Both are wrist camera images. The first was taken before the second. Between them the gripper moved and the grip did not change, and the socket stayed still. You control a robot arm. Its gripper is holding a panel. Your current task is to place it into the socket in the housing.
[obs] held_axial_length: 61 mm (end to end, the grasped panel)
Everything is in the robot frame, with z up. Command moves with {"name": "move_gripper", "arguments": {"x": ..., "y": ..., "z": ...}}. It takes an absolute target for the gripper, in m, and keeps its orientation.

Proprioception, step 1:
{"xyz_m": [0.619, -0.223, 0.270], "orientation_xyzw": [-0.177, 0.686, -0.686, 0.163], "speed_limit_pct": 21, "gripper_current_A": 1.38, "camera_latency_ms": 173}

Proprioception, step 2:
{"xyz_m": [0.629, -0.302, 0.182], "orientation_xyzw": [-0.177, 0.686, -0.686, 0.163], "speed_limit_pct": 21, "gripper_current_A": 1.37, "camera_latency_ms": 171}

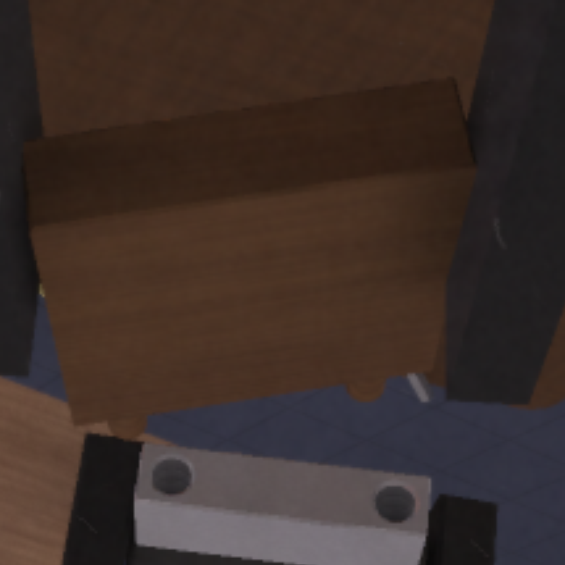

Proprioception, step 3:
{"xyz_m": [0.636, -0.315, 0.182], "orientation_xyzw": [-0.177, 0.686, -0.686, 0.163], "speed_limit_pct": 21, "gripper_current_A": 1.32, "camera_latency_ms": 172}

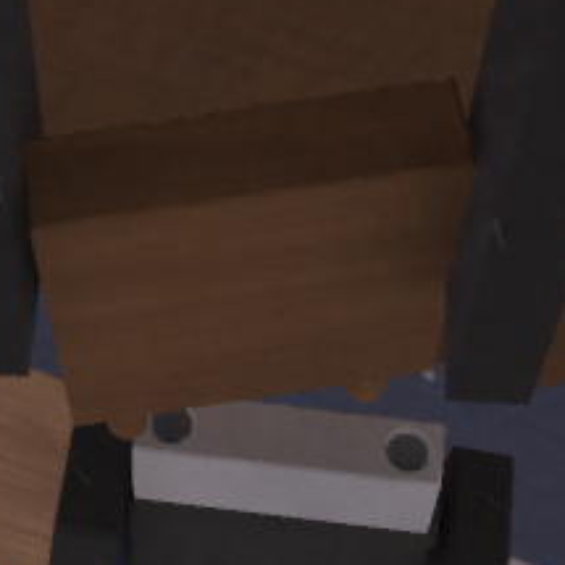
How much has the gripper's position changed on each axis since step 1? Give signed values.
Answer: [0.017, -0.092, -0.088]
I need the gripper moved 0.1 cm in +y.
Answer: {"name": "move_gripper", "arguments": {"x": 0.636, "y": -0.314, "z": 0.182}}
